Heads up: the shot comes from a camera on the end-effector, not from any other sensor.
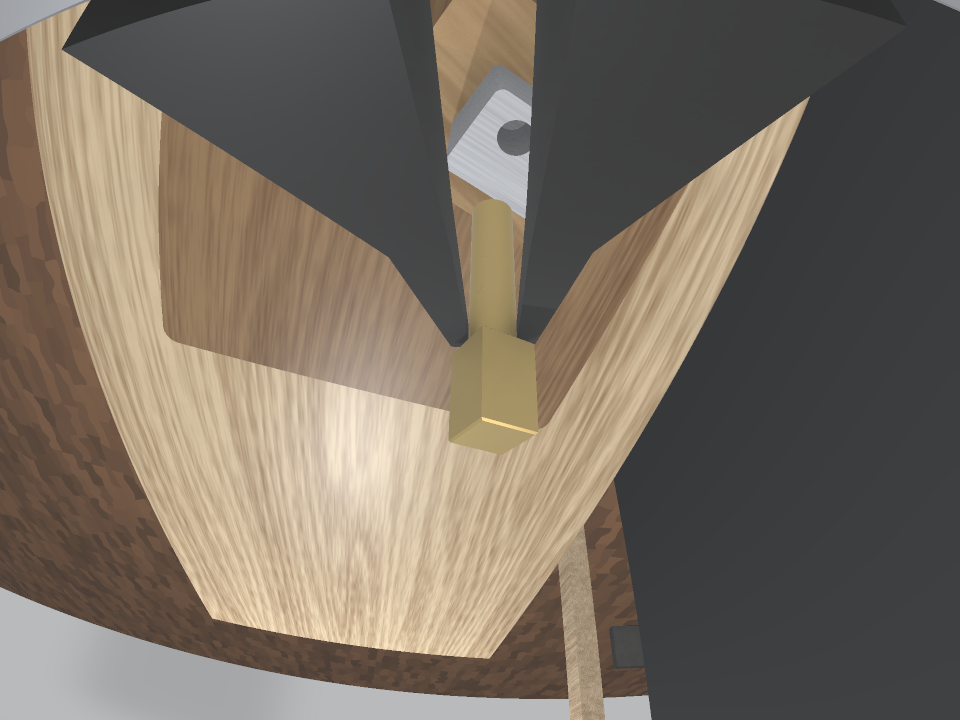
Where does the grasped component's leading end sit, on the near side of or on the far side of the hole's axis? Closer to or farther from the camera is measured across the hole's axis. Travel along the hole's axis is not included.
far side
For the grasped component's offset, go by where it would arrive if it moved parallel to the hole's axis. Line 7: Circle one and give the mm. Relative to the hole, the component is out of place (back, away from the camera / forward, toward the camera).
Back, away from the camera, 13.5 mm
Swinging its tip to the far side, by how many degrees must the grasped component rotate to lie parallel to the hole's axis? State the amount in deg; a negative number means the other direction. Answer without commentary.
16
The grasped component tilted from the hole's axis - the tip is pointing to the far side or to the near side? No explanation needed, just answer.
near side
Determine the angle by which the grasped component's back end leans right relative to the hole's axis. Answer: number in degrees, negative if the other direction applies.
-2
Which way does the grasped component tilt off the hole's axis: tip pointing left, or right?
right
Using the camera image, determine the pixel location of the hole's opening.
[516, 138]
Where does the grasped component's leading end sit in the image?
[492, 214]
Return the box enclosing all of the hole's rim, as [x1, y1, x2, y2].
[496, 120, 535, 155]
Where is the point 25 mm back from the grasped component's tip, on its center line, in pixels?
[492, 276]
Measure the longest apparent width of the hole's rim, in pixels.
38
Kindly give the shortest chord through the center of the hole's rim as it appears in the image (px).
35
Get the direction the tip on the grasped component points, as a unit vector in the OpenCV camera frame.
[0.01, -0.84, 0.54]
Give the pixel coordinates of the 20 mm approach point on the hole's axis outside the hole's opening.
[519, 158]
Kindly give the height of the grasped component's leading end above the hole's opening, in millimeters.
29.4
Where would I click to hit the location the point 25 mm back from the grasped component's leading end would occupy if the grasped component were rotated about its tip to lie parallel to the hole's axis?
[493, 256]
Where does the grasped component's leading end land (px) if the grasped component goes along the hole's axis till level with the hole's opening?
[490, 177]
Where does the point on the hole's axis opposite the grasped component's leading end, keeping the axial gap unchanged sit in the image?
[521, 169]
